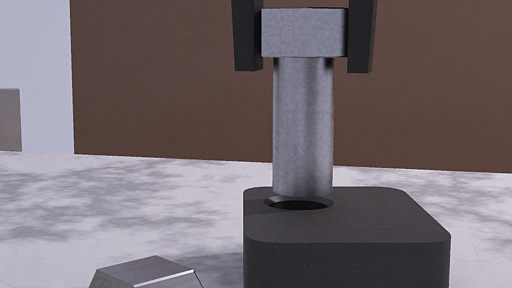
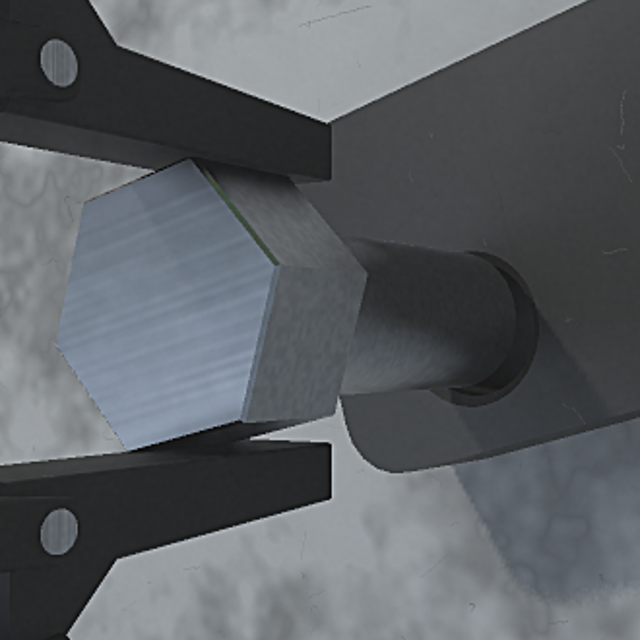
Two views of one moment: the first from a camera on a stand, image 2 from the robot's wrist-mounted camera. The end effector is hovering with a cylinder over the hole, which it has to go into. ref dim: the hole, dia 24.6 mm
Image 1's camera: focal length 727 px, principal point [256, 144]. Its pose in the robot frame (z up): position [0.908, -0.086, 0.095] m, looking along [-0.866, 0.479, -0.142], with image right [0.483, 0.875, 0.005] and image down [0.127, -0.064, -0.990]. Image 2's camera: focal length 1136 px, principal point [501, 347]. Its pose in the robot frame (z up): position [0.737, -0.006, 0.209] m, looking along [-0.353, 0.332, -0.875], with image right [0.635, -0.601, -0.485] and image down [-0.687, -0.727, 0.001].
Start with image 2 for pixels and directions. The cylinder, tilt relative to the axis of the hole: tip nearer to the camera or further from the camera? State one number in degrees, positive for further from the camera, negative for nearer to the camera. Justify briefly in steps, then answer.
If it were straight, the cylinder would be seen about 31° from end-on
It's seen about 30° from end-on
Its tail end leans 31 - 30 = 1° nearer to the camera, so its tip points further from the camera
Final answer: 1
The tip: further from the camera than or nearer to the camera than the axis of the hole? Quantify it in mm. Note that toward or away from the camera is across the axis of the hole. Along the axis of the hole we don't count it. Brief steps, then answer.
Image 2: tip at [455, 319], hole at [469, 329]
Image 1: tip at [302, 190], hole at [298, 202]
Let g be the gap along the axis, d the offset away from image 2's camera, and s the offset downward in image 2
s ≈ -1.6 mm
In image 2 it looks 2.5 mm out along the axis: 0.51 g + 0.86 d + 0.01 s = 2.5
In image 1 it looks 4.9 mm out along the axis: 0.98 g + 0.21 d + 0.05 s = 4.9
Solving: g = 5.1 mm, d = -0.1 mm
Final answer: nearer, 0.1 mm
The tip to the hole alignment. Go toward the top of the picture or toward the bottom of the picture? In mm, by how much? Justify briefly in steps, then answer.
Tip at [455, 319], hole at [469, 329]
Gap along the axis ≈ 5.1 mm
Pushed straight in, it lands at [470, 320]
Its miss has a component of 8.6 px toward the top of the picture
Scale that way ≈ 5.45 px/mm
Offset = 8.6 / 5.45 = 1.6 mm
Final answer: down, 1.6 mm
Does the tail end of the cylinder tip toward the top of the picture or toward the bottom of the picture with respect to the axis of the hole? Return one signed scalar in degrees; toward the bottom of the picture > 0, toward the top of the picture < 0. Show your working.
Tip at [455, 319]
50 mm back along its center line: [276, 312]
If it were straight, that would be at [271, 312]
The difference has a component of 0.6 px toward the top of the picture
At about 7.11 px/mm, that's 0.6 / 7.11 = 0.1 mm
Its tail end leans asin(0.1 / 50) = 0° that way
Final answer: 0
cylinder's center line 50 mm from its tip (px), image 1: [303, 66]
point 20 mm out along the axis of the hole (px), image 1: [299, 153]
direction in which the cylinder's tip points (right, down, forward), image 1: [0.00, 0.99, 0.16]
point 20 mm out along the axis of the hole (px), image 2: [408, 327]
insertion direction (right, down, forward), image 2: [0.48, 0.00, 0.87]
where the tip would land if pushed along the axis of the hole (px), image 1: [302, 202]
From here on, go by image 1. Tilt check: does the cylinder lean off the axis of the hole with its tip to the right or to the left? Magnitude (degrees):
0 deg
